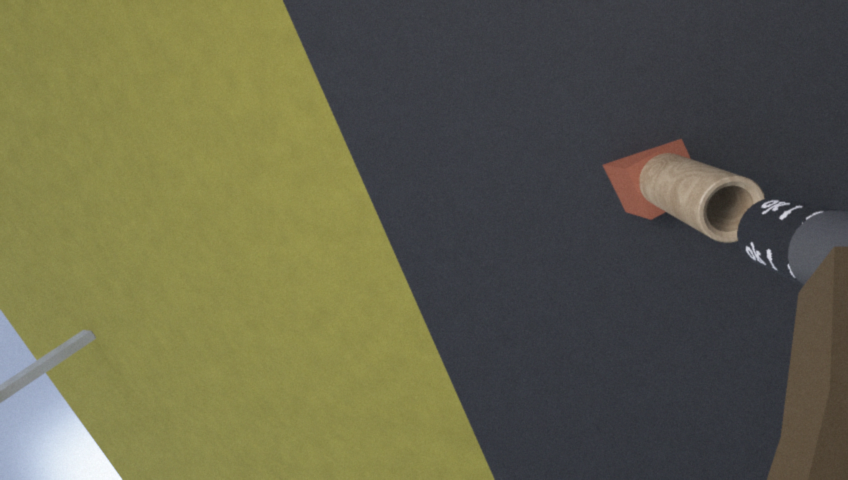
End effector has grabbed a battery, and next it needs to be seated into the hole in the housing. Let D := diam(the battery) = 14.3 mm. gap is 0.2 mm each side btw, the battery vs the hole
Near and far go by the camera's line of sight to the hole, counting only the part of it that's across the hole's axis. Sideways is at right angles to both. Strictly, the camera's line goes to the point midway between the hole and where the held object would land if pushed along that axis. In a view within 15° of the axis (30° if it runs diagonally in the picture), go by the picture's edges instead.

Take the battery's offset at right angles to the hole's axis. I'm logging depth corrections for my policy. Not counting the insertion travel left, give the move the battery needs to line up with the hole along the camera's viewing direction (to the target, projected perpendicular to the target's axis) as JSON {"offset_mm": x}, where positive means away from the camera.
{"offset_mm": 26}

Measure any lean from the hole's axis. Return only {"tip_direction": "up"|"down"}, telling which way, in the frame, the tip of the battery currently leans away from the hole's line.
{"tip_direction": "down"}

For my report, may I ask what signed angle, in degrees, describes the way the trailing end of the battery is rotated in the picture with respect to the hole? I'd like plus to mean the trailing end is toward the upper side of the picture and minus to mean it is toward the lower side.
+2.9°

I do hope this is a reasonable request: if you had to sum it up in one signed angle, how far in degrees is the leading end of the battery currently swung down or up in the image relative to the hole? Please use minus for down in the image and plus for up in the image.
-2.9°

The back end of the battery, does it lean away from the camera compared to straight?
No

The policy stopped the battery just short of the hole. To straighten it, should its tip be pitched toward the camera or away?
Its tip should be pitched toward the camera.
